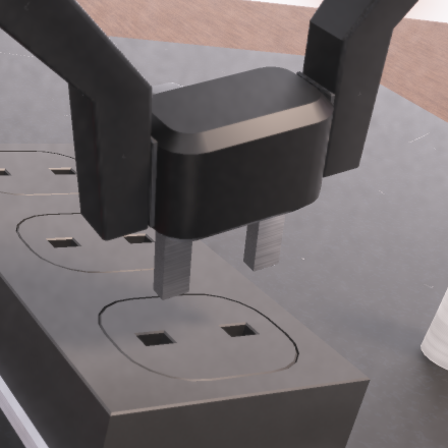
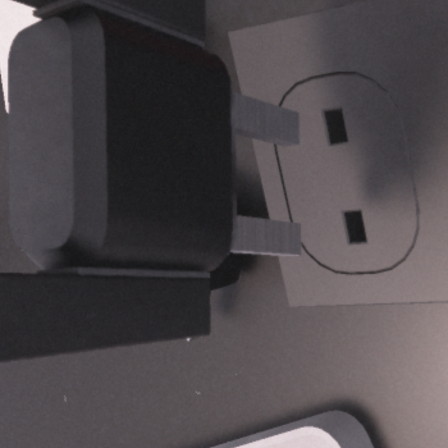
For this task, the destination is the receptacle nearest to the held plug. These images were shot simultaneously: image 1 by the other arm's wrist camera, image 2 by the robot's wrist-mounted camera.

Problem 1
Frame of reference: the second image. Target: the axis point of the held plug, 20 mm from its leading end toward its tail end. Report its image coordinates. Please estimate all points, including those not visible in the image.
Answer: (196, 166)
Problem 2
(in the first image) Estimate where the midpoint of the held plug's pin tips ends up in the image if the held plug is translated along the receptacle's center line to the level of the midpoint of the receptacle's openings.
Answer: (201, 335)
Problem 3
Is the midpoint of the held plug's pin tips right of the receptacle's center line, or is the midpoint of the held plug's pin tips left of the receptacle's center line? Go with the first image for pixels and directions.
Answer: Right
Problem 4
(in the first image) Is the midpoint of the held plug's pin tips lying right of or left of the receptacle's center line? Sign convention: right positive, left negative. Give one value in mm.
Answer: 0.8
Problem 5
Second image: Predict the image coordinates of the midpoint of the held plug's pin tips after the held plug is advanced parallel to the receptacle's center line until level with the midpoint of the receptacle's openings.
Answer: (341, 179)
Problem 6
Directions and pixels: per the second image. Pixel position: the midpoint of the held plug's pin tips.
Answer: (294, 185)
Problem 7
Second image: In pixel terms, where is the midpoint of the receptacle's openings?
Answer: (344, 177)
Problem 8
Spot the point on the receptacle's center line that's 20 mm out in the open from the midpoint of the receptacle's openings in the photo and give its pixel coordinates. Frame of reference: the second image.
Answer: (275, 185)
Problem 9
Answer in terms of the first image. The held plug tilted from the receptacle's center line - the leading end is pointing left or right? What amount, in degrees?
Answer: 7° right
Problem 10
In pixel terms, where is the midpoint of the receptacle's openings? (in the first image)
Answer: (198, 333)
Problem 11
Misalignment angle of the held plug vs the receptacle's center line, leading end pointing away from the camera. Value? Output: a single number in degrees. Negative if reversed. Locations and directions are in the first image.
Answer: 14
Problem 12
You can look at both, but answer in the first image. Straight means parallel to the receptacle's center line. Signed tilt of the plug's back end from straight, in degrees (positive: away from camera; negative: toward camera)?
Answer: -14°
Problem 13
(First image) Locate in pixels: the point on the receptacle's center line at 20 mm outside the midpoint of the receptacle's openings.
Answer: (219, 252)
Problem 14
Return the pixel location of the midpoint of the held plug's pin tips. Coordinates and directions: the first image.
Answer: (216, 278)
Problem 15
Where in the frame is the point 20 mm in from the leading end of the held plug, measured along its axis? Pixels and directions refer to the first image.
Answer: (223, 199)
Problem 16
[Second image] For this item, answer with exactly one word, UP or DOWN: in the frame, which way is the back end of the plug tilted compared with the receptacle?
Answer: UP
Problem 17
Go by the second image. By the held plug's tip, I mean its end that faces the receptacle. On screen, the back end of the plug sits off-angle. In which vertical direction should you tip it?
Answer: Down
